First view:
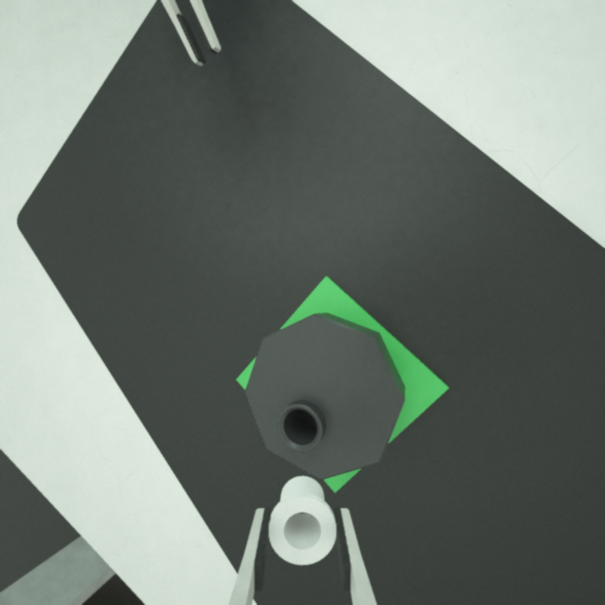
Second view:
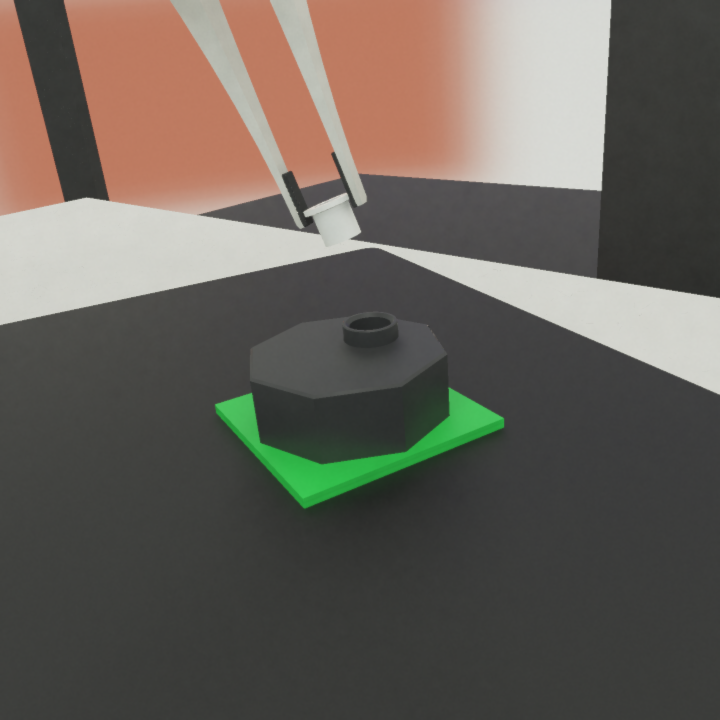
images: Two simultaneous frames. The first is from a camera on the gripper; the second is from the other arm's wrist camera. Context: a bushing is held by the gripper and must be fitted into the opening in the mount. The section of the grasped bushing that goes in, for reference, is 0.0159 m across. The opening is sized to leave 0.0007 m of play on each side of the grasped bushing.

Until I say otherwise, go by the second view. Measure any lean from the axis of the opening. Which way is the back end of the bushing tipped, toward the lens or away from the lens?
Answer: Away from the lens

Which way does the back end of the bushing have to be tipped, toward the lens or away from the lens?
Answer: Toward the lens

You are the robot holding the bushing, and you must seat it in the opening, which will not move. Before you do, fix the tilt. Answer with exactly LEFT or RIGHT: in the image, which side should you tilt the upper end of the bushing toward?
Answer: RIGHT

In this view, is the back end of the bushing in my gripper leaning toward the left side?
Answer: Yes

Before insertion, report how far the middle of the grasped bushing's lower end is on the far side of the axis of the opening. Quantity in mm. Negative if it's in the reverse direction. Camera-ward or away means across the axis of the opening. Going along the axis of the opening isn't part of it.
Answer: 16

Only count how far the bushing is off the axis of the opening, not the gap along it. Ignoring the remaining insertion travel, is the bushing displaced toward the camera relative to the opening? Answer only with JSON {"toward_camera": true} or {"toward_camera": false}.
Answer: {"toward_camera": false}

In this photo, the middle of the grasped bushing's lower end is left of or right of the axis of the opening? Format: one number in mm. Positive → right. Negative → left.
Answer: -8
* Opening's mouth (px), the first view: [299, 428]
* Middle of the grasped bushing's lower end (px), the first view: [302, 497]
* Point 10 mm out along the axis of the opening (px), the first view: [291, 436]
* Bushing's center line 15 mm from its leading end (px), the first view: [302, 527]
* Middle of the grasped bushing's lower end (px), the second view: [343, 239]
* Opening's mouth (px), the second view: [369, 321]
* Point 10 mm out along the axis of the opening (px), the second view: [367, 298]
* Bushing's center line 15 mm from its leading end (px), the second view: [328, 204]
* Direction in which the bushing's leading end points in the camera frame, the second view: [0.38, 0.88, 0.27]
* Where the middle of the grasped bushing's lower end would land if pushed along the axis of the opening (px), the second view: [350, 310]
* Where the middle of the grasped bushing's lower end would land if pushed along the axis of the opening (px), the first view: [324, 458]
